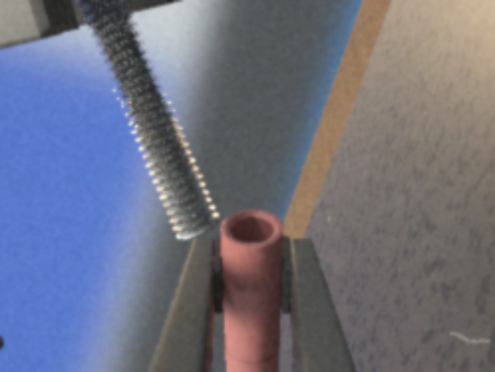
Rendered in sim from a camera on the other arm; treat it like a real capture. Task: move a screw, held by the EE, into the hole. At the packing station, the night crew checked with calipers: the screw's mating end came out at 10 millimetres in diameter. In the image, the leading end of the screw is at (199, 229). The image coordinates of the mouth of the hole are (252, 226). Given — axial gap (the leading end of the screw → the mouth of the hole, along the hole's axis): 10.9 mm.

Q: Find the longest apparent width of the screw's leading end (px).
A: 44
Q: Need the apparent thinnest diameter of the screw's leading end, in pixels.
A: 11
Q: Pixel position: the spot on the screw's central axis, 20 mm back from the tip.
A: (163, 144)
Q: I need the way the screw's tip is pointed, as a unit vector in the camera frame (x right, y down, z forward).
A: [0.36, 0.90, 0.26]
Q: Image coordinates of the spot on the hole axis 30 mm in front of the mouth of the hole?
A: (252, 117)
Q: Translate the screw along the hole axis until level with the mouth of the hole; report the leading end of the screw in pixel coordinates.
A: (201, 267)
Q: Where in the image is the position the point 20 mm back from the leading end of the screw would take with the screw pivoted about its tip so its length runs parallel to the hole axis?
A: (194, 150)
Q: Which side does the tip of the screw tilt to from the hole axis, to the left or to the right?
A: Right
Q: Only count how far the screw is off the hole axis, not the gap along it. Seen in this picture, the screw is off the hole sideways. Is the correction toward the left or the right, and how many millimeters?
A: Toward the right, 12.2 mm
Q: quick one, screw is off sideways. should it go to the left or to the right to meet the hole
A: to the right
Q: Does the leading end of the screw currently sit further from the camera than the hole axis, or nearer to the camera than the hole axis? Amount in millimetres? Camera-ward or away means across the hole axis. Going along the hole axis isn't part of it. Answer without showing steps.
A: 14.7 mm nearer
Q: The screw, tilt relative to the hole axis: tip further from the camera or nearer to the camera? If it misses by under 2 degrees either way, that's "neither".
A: Nearer
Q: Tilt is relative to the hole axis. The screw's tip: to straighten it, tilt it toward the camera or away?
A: Away, by 22°.
